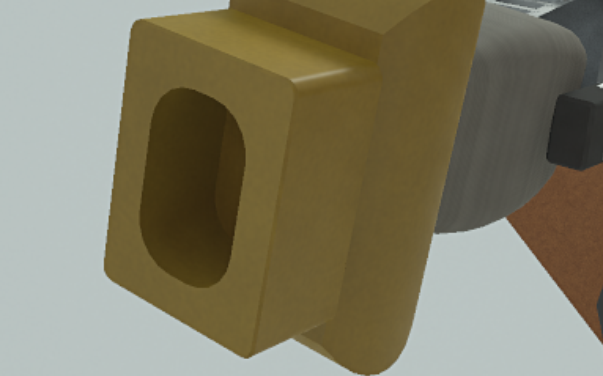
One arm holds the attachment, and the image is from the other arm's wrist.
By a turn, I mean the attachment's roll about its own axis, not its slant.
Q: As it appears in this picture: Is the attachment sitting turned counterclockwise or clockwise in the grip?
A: Clockwise
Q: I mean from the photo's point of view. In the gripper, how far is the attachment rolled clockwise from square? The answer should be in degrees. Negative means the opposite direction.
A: 6.0
